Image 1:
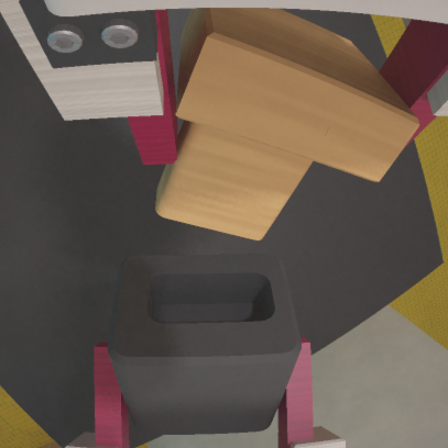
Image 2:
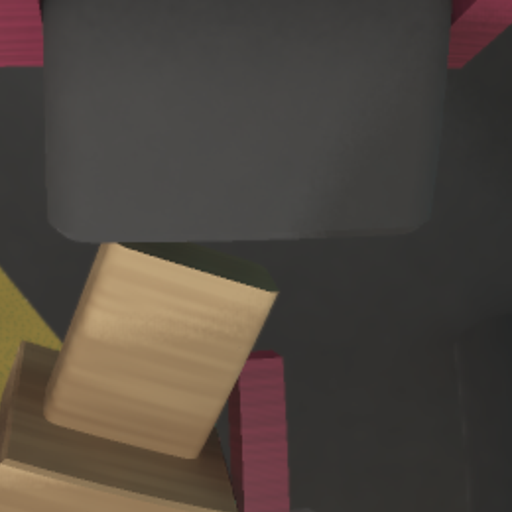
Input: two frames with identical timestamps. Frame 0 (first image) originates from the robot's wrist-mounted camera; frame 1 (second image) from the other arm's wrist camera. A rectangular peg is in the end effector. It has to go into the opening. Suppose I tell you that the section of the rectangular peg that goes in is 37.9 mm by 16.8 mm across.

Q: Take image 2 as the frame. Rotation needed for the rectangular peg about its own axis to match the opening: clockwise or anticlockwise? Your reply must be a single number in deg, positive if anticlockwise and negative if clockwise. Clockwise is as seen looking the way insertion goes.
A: 0
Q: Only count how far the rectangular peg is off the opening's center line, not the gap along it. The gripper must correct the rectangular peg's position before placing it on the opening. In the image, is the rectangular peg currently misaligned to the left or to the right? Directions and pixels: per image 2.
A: To the left
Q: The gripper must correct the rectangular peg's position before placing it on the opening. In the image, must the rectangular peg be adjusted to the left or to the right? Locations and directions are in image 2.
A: To the right
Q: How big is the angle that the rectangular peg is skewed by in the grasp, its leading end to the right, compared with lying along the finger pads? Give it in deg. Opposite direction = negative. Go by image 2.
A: 21
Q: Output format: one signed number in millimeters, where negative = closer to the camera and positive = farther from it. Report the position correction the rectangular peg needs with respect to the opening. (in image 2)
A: -18.7
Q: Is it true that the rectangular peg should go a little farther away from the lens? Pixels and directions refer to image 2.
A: No
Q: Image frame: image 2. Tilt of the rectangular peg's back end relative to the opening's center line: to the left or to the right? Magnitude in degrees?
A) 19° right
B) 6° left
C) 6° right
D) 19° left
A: D
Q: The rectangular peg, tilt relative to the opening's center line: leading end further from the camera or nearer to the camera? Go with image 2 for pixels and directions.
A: Further
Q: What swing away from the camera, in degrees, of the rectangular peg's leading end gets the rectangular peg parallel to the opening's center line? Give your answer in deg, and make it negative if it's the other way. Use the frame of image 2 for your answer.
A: -6
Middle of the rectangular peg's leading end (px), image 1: (210, 211)
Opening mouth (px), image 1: (210, 297)
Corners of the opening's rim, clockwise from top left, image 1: (149, 274), (268, 272), (277, 320), (146, 323)
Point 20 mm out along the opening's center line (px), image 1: (212, 256)
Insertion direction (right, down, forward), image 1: [-0.02, 0.80, 0.61]
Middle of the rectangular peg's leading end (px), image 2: (193, 255)
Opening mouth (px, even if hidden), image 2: (212, 188)
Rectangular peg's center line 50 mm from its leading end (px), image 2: (114, 438)
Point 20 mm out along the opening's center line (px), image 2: (207, 287)
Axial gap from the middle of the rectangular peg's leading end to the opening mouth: 22.0 mm
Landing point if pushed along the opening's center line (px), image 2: (197, 156)
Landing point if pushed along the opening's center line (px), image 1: (209, 257)
